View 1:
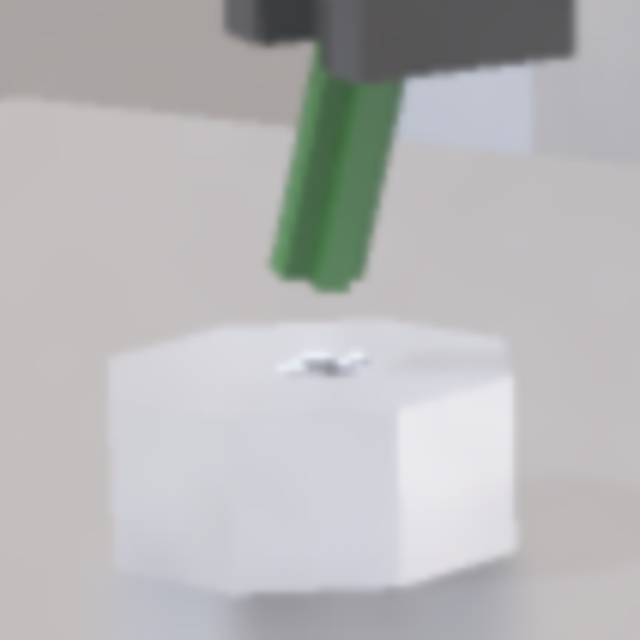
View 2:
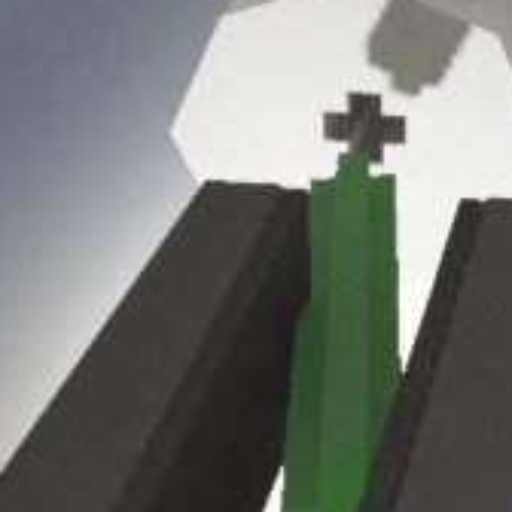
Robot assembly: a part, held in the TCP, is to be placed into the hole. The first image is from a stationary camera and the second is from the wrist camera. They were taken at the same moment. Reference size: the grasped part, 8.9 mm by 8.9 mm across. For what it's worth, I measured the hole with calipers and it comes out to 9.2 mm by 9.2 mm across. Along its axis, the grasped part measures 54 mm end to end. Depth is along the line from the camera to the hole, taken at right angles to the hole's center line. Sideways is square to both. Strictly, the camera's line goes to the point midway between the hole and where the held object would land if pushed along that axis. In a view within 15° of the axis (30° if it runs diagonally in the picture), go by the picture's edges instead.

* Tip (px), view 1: (315, 274)
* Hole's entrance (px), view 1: (328, 365)
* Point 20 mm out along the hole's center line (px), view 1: (322, 166)
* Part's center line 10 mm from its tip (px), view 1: (335, 180)
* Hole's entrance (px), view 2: (365, 128)
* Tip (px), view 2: (353, 190)
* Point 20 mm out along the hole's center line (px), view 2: (314, 236)
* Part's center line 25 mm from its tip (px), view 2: (349, 314)
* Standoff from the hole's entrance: 9.6 mm
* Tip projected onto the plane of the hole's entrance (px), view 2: (375, 141)
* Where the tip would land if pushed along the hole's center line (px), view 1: (318, 370)
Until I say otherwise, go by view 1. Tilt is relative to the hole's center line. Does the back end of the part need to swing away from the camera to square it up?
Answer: Yes
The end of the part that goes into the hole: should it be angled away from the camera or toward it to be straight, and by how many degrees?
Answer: Toward the camera, 10°
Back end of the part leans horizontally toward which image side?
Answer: Right
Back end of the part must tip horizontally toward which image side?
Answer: Left
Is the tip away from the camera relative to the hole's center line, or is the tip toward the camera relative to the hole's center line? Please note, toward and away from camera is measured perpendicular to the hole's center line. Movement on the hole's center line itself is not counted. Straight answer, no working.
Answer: Toward
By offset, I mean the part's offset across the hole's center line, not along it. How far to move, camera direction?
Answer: 1.7 mm away from the camera.
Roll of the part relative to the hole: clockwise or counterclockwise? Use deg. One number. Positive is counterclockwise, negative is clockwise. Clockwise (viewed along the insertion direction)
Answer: 0
